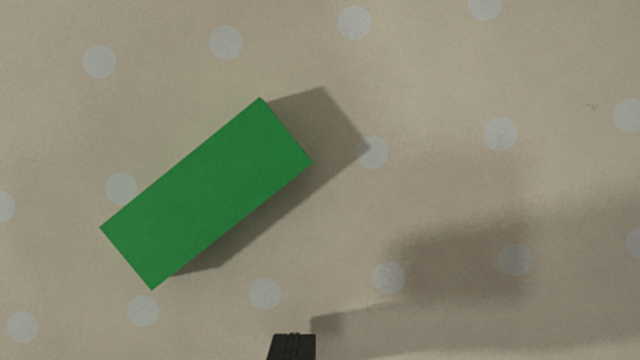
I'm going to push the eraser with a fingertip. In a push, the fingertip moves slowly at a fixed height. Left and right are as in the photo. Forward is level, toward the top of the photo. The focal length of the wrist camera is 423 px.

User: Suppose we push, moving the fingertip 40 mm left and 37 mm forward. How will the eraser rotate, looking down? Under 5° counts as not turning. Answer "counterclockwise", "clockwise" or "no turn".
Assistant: clockwise
